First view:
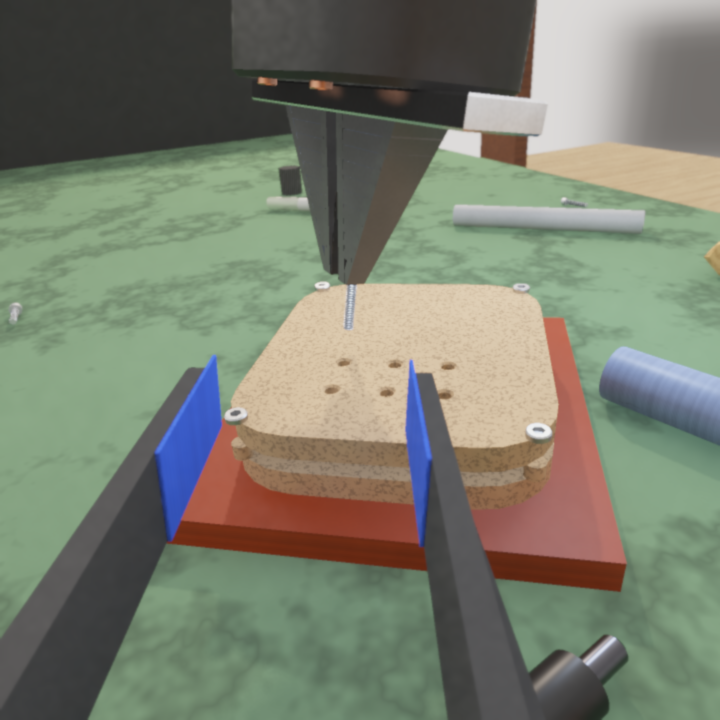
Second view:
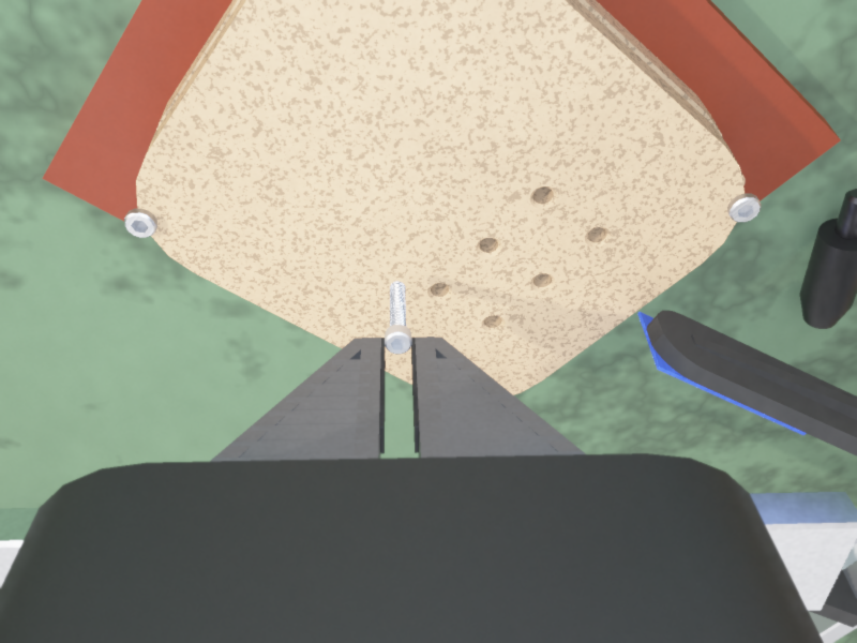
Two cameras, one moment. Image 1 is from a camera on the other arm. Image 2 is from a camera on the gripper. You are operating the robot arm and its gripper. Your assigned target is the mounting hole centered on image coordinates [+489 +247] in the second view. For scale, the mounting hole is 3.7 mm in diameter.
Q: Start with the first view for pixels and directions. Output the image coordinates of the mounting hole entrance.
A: (394, 363)

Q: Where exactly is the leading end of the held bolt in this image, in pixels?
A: (348, 328)

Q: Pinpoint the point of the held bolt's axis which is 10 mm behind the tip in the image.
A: (350, 296)

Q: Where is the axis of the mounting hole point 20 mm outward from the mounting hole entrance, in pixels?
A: (391, 296)

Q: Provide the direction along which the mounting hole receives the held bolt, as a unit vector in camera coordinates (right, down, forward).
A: [0.07, 0.88, 0.48]

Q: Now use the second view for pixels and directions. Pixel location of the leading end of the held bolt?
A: (397, 287)

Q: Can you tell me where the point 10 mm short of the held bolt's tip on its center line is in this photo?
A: (397, 317)

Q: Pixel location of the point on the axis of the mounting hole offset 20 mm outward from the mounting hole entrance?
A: (498, 320)

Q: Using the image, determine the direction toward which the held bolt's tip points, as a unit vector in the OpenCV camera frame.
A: [-0.04, -0.58, 0.81]

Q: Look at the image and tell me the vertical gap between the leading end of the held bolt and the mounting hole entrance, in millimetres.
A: 5

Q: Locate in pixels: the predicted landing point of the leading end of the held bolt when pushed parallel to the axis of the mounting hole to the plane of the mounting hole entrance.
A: (397, 268)

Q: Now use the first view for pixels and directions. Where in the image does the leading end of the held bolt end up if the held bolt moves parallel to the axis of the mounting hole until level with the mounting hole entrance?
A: (349, 345)

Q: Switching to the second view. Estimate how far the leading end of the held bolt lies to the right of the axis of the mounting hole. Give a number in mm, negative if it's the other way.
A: -18

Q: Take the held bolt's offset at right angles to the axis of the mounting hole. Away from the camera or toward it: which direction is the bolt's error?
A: Away from the camera.

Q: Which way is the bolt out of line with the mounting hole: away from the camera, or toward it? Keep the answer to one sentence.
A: It is out of line away from the camera.

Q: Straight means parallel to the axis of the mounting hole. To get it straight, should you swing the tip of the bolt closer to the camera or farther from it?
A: closer

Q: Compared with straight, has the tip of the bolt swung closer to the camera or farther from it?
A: farther

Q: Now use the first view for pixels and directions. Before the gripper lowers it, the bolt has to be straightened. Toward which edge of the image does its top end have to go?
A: Left

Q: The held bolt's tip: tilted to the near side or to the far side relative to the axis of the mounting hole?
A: Near side

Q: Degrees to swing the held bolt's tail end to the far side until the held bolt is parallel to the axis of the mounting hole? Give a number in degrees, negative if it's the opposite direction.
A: -3.9
